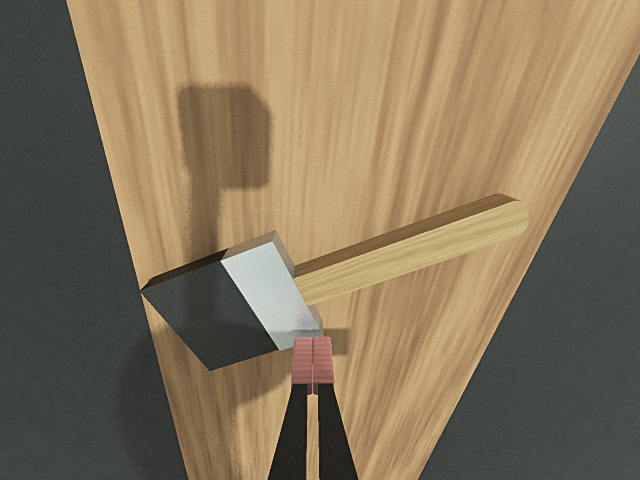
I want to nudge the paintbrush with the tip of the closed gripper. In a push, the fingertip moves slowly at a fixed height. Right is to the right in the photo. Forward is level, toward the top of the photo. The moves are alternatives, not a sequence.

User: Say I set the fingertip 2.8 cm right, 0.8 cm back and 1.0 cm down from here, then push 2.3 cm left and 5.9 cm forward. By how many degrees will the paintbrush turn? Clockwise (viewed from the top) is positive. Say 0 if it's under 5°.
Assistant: -24

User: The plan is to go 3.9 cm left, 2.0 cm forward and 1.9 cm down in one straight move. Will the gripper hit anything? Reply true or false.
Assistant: true

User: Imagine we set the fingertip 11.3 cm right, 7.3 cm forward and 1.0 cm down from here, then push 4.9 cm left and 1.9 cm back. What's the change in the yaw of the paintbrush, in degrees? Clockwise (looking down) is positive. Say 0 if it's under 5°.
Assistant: 0

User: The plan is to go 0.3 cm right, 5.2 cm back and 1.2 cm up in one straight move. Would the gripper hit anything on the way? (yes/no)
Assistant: no

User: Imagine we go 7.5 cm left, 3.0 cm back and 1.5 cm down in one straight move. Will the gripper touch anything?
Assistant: Yes.

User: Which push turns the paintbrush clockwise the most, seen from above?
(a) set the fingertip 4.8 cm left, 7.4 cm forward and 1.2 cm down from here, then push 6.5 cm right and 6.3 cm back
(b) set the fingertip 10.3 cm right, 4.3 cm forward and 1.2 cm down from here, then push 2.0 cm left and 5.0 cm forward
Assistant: (a)

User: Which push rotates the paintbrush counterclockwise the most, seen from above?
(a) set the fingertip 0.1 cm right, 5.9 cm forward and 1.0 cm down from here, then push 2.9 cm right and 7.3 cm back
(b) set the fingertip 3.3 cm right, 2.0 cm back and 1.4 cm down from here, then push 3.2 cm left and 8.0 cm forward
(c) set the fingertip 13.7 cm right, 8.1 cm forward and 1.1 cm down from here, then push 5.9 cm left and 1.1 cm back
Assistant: (b)

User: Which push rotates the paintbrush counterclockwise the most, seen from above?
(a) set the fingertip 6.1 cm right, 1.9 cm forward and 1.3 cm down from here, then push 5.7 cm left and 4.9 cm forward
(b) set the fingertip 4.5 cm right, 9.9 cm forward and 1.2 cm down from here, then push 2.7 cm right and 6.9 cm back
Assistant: (a)

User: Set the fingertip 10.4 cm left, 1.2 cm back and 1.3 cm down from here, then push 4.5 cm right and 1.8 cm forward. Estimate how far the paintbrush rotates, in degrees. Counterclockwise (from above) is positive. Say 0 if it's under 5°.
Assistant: 0

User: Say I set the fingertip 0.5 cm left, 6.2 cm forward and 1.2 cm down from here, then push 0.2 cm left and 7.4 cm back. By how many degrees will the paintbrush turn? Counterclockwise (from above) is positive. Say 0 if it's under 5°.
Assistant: -28
